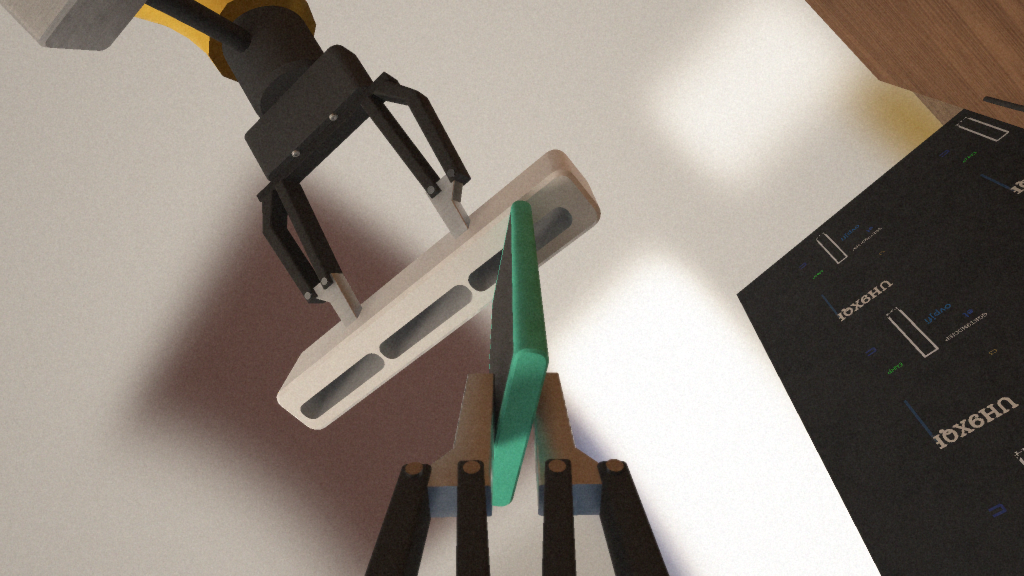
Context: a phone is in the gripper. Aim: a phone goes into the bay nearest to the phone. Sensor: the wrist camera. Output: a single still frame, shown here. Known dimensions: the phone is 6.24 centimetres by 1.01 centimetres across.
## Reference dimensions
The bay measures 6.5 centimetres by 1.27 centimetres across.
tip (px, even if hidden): (511, 257)
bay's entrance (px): (519, 250)
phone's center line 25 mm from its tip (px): (511, 278)
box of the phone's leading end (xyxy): [494, 202, 529, 307]
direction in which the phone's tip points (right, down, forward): [-0.01, -0.45, 0.89]
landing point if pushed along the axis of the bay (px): (511, 256)

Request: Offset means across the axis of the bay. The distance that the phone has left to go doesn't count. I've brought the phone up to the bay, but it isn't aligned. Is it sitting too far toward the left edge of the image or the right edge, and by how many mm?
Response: The left edge, 4.2 mm

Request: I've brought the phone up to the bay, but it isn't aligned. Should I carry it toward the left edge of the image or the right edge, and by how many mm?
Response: The right edge, 4.2 mm

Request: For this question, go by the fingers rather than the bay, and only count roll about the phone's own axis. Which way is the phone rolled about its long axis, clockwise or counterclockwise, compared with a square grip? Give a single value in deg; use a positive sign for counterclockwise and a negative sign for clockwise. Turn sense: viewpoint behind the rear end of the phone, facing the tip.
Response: -11.6

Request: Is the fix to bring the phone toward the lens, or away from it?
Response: Toward the lens, 3.2 mm.

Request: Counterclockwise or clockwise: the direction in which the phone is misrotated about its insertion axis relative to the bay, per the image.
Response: counterclockwise

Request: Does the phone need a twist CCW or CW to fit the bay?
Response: It needs a 39.3° twist CW.
